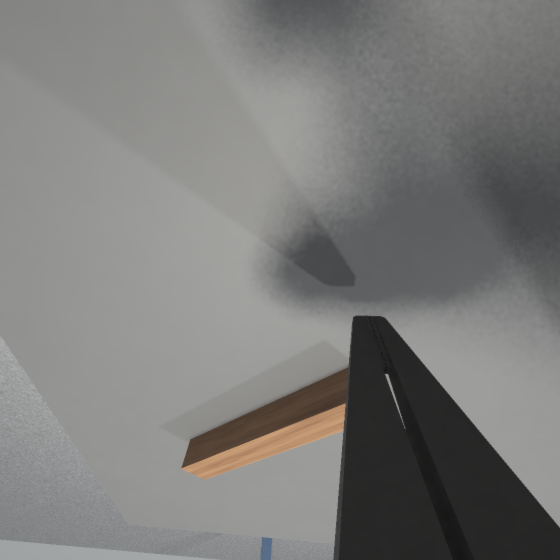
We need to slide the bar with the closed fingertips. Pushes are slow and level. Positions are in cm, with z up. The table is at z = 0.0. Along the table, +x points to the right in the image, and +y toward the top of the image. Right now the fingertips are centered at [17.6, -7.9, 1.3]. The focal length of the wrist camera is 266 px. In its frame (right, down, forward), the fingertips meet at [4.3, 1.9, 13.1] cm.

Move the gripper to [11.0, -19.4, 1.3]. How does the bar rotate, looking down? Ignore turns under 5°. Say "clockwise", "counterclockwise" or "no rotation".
no rotation

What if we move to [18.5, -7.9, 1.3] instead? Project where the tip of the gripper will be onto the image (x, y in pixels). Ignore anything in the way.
[386, 319]

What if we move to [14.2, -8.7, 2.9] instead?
[297, 353]
